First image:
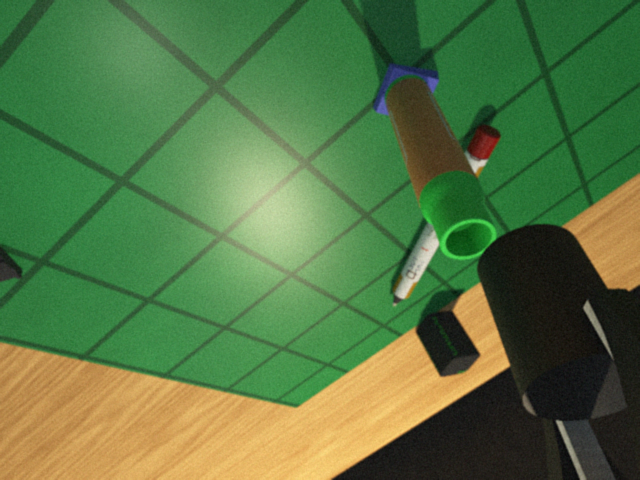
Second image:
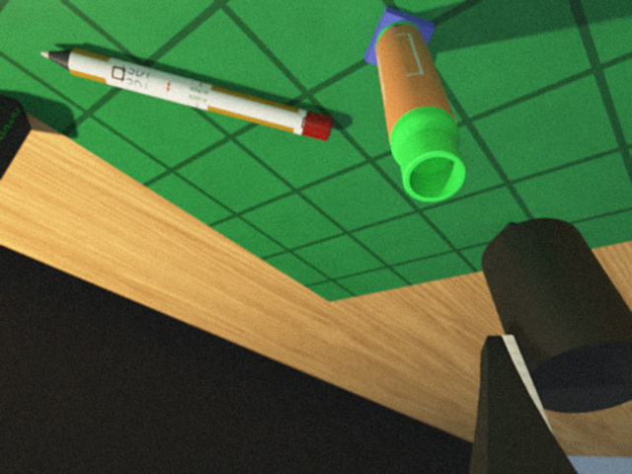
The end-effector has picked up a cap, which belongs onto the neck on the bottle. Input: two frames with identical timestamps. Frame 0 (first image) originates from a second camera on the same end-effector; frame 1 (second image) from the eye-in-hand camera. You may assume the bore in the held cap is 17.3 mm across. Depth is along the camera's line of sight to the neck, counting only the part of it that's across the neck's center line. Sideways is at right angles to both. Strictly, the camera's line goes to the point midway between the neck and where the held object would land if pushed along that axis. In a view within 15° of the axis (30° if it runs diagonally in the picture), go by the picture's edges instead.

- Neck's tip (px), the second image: (434, 178)

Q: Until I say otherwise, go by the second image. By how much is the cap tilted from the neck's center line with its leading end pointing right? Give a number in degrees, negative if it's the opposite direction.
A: -1
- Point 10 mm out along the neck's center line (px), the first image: (479, 264)
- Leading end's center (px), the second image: (530, 255)
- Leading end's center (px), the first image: (526, 260)
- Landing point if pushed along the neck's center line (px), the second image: (500, 185)

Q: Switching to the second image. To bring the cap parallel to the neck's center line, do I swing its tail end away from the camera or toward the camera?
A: Away
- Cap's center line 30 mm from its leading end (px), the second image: (587, 371)
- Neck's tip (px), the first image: (468, 240)
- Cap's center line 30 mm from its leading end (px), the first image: (584, 381)

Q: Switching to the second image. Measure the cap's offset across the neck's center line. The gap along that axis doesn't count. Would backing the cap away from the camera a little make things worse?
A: Yes
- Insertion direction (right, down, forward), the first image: [-0.05, -0.67, 0.74]
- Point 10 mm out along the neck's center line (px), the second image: (440, 201)
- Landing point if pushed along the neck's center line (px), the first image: (488, 190)

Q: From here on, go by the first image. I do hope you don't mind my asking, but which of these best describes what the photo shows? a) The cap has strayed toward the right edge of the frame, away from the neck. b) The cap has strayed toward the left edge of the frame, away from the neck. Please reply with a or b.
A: a

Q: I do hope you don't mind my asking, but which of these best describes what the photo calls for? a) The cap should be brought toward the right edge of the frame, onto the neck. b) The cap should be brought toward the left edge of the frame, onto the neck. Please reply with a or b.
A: b
